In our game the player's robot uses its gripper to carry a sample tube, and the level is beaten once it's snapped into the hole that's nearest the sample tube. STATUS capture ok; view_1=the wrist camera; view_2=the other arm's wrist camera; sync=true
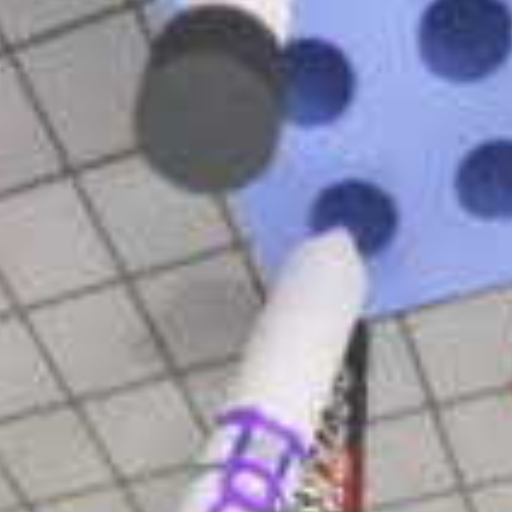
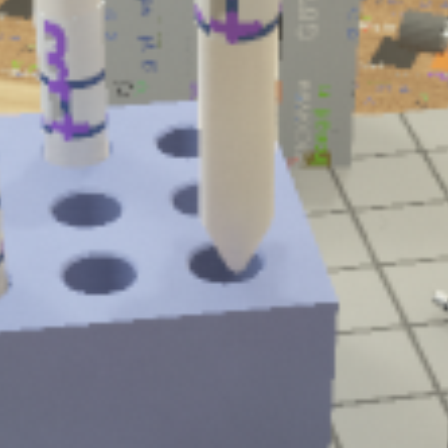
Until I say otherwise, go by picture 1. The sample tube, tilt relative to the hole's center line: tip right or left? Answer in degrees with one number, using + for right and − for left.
10
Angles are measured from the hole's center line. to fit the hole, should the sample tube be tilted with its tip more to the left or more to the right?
left
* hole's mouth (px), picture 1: x=352, y=222
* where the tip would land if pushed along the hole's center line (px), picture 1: x=340, y=235
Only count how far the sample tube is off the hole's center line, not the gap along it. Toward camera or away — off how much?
2 mm away from the camera.
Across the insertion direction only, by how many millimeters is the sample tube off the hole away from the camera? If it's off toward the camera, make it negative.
+2 mm
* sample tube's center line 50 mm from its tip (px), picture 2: x=237, y=24
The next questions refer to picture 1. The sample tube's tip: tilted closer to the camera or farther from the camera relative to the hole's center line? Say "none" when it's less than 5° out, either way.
none
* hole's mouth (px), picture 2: x=225, y=261
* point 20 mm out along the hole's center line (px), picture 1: x=348, y=294
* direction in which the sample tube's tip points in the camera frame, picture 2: [0.03, 0.63, 0.78]
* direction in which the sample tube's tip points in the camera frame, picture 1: [0.25, -0.70, 0.67]
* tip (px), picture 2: x=236, y=265
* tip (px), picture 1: x=340, y=236
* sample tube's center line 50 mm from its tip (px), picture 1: x=260, y=440
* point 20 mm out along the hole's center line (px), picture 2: x=226, y=161
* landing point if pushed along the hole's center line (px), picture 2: x=236, y=267
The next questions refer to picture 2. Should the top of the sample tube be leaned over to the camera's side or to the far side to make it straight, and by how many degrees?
To the far side, 10 degrees.
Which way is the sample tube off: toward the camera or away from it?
Toward the camera, 2 mm.
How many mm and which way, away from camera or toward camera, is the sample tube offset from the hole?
2 mm toward the camera.
